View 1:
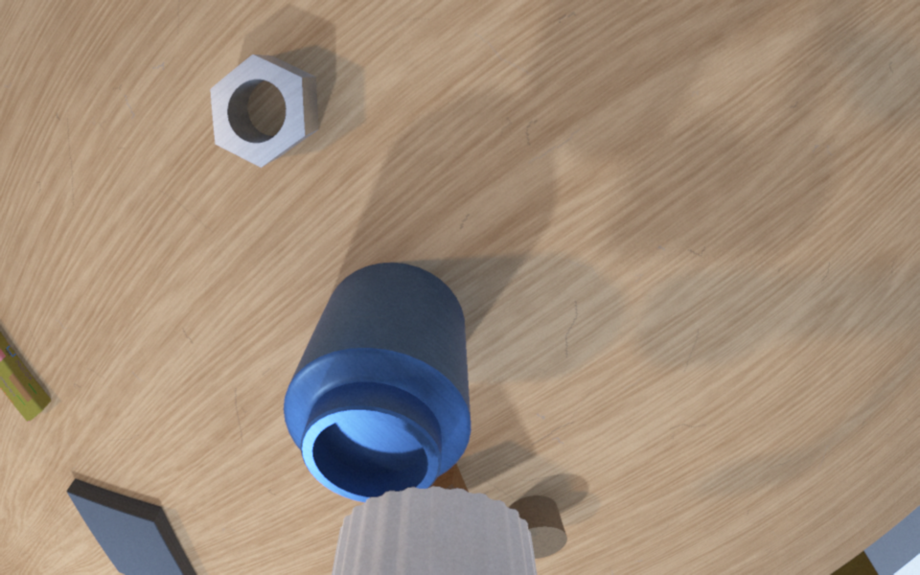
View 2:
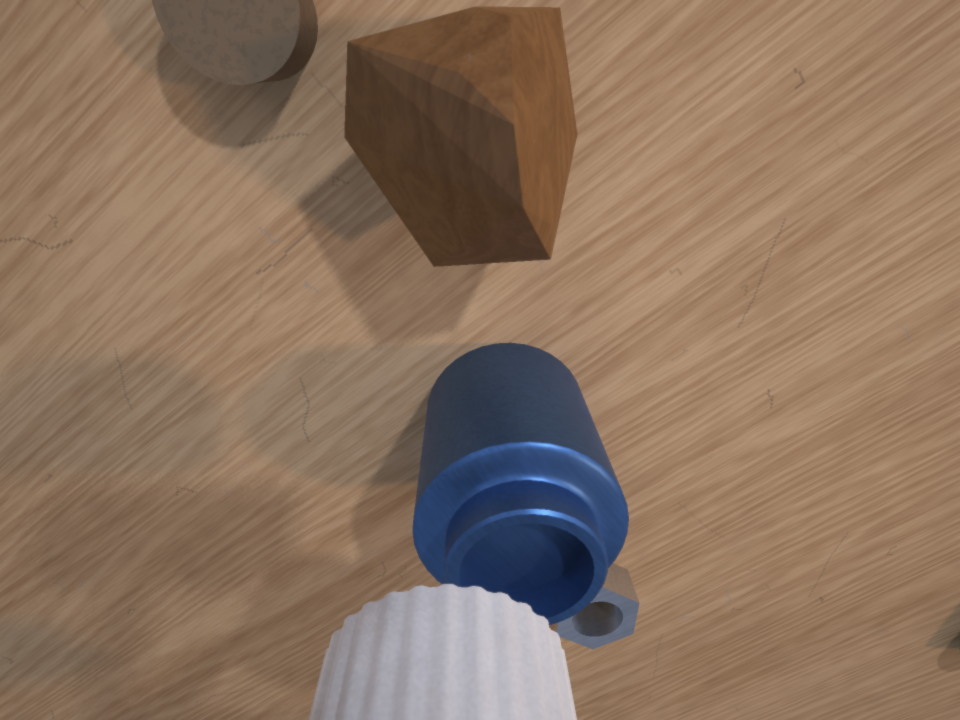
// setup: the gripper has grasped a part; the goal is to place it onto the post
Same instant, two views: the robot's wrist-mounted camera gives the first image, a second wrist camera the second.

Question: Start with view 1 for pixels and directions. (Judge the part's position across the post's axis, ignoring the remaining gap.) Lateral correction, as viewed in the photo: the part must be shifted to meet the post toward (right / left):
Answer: Left
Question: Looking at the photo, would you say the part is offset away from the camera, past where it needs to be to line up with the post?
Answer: Yes
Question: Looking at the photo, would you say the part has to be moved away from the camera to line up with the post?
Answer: No
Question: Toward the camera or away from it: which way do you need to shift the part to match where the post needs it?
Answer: Toward
